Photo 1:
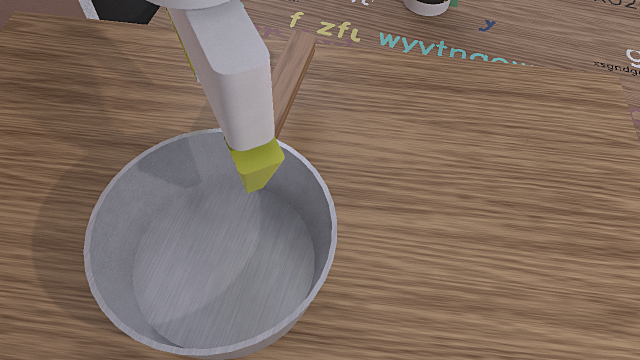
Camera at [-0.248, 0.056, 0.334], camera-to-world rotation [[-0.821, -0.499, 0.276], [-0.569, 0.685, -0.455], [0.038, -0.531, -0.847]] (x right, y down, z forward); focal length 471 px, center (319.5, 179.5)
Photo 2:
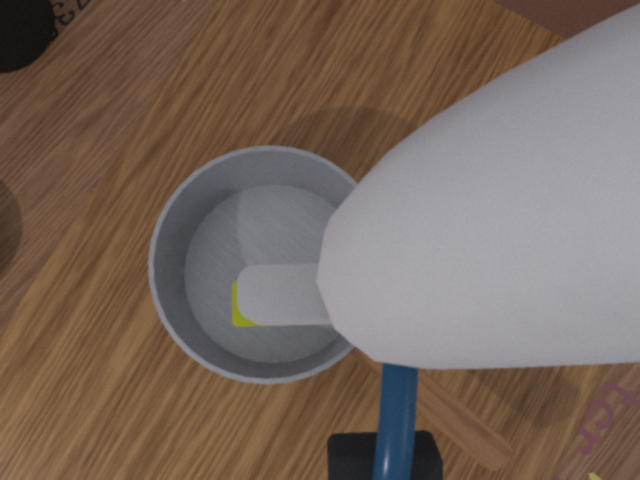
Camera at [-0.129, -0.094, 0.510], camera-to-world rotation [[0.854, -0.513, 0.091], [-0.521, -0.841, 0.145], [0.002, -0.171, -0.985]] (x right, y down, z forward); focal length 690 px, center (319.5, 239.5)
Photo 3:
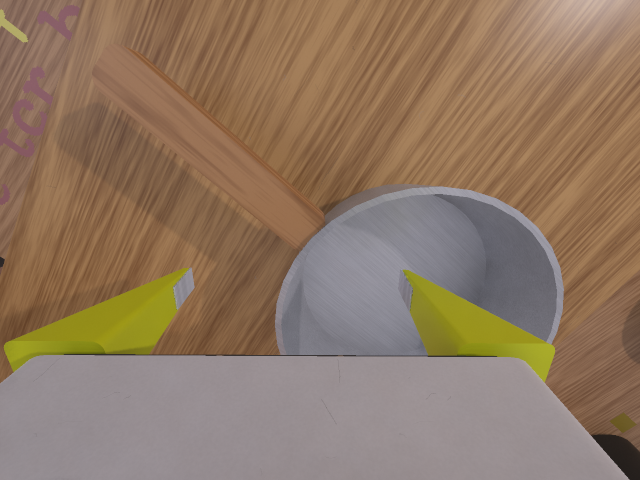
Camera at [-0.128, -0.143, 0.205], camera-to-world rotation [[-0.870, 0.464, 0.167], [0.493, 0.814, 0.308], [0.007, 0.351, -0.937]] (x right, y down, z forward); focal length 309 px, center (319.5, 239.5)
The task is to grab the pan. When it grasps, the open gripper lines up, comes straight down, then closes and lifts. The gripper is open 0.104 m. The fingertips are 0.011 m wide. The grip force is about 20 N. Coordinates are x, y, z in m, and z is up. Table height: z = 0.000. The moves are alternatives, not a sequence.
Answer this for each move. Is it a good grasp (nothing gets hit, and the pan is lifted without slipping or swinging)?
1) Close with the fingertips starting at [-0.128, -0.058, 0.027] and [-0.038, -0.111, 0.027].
No.
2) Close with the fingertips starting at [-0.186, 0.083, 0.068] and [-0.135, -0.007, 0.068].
No.
